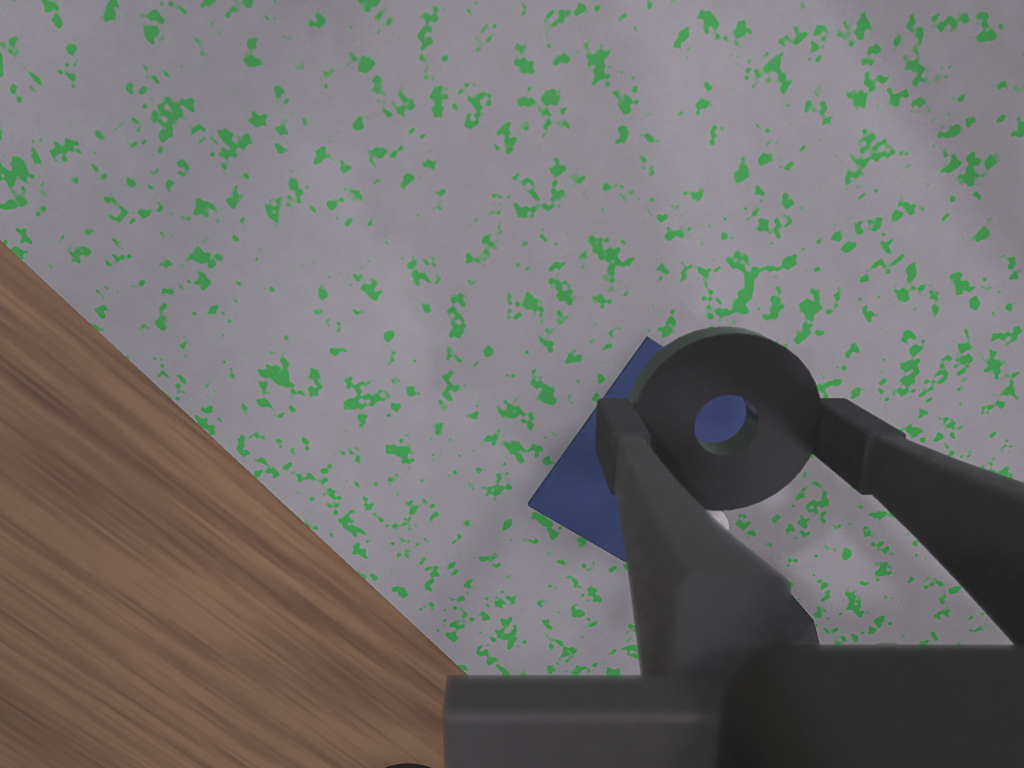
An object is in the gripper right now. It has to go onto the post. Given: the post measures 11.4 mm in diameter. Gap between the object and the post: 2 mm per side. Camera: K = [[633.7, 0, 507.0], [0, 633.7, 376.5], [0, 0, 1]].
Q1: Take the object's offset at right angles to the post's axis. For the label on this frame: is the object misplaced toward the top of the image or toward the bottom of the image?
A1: Top
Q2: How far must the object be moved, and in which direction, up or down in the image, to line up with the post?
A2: 41 mm down
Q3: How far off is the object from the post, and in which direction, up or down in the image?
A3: 41 mm up
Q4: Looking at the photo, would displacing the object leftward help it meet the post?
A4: No
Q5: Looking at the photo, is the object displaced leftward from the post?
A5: Yes
